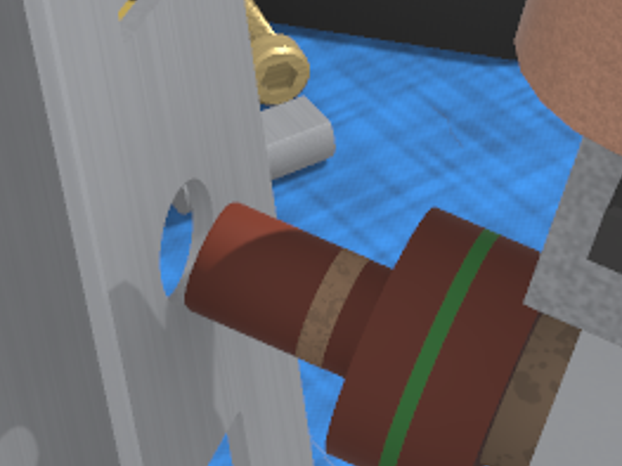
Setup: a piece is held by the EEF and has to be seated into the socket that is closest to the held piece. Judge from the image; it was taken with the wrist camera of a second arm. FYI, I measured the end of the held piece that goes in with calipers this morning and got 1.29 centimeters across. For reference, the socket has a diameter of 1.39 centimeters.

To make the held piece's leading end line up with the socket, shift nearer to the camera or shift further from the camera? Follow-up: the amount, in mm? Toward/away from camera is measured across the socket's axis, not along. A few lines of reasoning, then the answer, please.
Tip at (209,254), socket at (187,241)
Gap along the axis ≈ 2.2 mm
Pushed straight in, it lands at (191,251)
Its miss has a component of 6.0 px further from the camera
Scale that way ≈ 3.59 px/mm
Offset = 6.0 / 3.59 = 1.7 mm
=> nearer, 1.7 mm
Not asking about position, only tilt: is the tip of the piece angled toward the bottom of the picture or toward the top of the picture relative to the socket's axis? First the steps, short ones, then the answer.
Tip at (209,254)
30 mm back along its center line: (458,362)
If it were straight, that would be at (469,288)
The difference has a component of 76.1 px toward the bottom of the picture
At about 9.35 px/mm, that's 76.1 / 9.35 = 8.1 mm
Its tail end leans asin(8.1 / 30) = 16° that way, so its tip points toward the top of the picture
=> up
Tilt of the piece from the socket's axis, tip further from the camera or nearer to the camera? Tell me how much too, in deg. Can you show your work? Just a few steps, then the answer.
If it were straight, the piece would be seen about 68° from end-on
It's seen about 79° from end-on
Its tail end leans 79 - 68 = 11° further from the camera, so its tip points nearer to the camera
=> nearer, 11°
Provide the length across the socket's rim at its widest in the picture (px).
127 px
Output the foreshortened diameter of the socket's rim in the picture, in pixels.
50 px
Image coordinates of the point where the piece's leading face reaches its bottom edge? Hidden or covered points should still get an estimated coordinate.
(187,305)
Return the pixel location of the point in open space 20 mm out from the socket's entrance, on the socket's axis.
(358,263)
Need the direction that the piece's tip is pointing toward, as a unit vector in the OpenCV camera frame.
[-0.92, -0.38, 0.09]
